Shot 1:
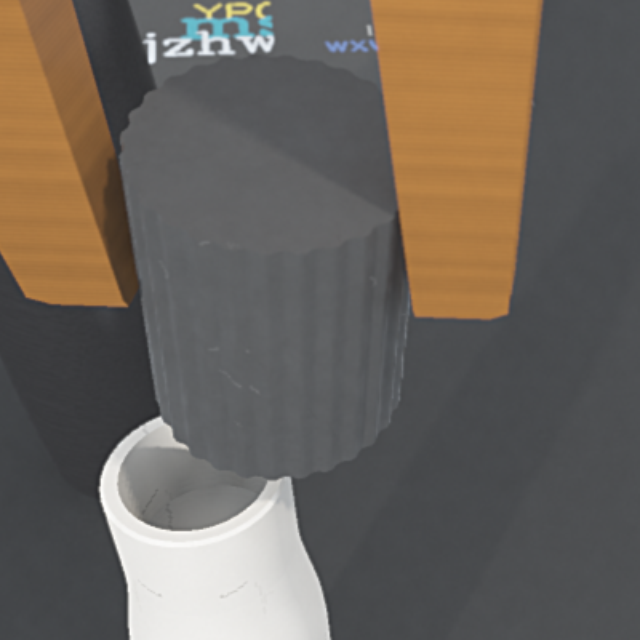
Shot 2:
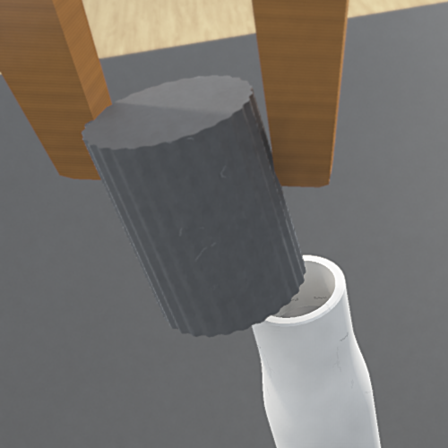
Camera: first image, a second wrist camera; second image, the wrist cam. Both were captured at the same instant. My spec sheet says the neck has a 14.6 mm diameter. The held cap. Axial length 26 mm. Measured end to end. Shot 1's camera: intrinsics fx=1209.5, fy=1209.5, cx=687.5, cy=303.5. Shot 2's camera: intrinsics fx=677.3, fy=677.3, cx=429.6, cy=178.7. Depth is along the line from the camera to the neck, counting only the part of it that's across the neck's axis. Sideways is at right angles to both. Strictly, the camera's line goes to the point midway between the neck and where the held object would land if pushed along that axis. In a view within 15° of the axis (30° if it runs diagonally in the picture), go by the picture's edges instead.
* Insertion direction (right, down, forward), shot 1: [-0.14, 0.71, 0.69]
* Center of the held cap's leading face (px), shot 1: (282, 380)
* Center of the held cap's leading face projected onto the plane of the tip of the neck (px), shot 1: (288, 427)
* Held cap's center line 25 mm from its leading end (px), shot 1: (277, 163)
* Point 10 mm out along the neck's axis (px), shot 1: (177, 391)
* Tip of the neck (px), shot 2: (294, 287)
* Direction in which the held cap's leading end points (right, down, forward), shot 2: [0.14, 0.85, 0.51]
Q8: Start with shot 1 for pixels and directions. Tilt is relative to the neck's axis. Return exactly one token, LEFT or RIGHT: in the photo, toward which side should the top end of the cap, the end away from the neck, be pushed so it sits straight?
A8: LEFT
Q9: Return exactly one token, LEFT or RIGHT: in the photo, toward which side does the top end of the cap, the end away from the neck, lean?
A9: RIGHT
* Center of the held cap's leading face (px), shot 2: (235, 285)
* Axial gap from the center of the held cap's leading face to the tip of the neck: 0.6 cm
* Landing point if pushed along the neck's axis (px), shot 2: (244, 317)
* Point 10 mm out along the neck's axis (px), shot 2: (283, 235)
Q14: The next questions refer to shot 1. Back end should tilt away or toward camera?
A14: away
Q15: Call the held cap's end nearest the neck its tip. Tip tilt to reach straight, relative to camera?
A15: 6.4° toward the camera.
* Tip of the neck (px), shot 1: (195, 471)
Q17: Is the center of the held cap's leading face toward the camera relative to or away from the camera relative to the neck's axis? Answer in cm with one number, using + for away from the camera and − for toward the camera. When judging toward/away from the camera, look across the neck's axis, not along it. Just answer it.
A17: 0.3
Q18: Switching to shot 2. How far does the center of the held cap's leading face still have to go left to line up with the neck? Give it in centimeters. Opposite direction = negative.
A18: -0.8
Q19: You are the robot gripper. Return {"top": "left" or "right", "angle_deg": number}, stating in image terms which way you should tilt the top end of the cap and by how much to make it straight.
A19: {"top": "right", "angle_deg": 3.6}
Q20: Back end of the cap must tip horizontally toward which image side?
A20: Right
